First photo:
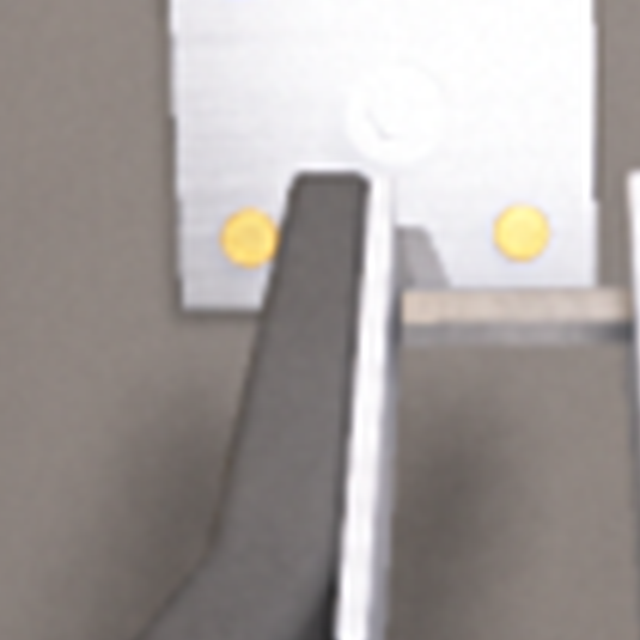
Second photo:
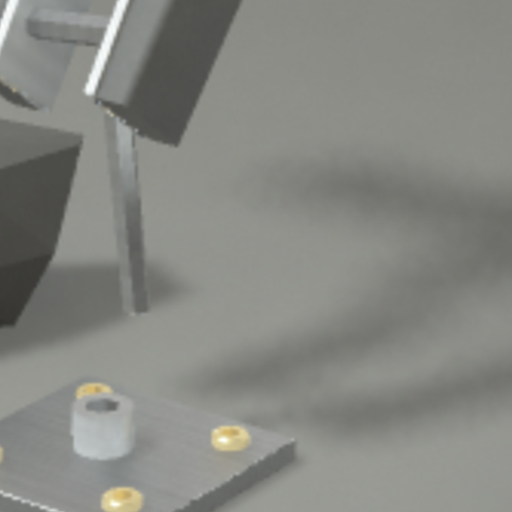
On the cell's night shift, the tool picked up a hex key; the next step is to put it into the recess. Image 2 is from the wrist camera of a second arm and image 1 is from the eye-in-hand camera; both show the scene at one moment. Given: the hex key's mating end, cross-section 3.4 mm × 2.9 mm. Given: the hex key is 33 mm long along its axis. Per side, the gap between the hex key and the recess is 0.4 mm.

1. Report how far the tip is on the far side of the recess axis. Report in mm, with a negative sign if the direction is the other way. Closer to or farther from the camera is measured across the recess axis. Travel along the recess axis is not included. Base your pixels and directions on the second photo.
7.5
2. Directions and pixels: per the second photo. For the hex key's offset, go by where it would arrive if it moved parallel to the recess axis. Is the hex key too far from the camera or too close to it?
Too far from the camera, by 7.5 mm.
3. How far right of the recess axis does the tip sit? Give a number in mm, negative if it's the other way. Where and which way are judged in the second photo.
4.3
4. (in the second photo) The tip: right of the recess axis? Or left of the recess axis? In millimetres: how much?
right, 4.3 mm
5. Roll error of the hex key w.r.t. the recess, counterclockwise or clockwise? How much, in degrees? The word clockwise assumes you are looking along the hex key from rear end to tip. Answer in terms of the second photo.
Hard to tell from this view: somewhere between 22° clockwise and 9° counterclockwise. A closer look or another angle would help.
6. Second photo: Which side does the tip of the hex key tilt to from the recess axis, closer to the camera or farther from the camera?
closer
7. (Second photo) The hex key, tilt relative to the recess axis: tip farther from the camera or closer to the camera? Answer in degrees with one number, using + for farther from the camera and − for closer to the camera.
-3
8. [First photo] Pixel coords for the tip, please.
(410, 245)
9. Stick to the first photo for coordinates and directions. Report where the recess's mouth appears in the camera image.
(395, 113)
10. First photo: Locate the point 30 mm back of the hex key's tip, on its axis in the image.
(431, 312)
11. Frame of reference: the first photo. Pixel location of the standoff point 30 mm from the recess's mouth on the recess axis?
(366, 148)
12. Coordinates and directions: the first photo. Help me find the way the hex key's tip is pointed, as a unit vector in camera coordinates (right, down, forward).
[-0.09, -0.09, 0.99]
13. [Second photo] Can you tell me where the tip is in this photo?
(137, 311)
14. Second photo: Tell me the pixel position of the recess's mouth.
(102, 405)
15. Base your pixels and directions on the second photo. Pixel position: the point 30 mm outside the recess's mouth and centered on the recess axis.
(93, 147)
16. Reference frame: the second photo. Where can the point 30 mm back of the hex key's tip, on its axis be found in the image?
(111, 45)
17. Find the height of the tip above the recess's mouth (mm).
8.3 mm
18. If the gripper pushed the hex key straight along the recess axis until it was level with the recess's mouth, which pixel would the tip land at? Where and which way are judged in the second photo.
(139, 378)
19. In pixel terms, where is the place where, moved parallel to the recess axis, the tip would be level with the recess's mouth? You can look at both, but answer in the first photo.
(416, 230)
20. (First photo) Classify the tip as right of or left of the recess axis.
right
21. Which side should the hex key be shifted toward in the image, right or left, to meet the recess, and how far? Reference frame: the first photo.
Left, 1.5 mm
